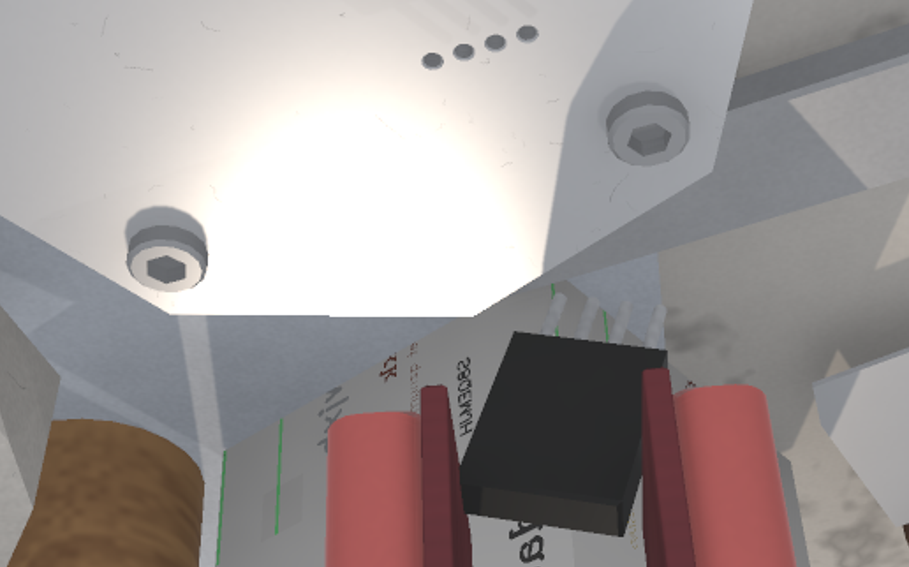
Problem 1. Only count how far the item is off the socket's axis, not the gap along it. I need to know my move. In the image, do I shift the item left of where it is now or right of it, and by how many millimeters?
Left of it, 8.1 mm
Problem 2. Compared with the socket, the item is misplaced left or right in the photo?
Right
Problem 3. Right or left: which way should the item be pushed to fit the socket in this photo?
It should be pushed to the left.
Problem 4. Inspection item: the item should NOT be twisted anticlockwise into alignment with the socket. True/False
False
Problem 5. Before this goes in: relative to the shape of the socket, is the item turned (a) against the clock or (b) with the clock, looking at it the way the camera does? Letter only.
b
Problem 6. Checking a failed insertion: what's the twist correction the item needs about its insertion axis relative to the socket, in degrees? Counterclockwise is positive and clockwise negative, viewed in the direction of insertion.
13°
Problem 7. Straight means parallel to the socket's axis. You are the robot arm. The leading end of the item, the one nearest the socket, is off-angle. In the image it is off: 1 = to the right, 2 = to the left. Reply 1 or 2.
1
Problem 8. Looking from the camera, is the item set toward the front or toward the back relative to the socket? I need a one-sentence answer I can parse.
It is set toward the back.
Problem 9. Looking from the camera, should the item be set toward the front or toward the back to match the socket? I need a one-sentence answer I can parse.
It should be set toward the front.
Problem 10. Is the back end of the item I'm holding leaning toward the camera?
Yes.
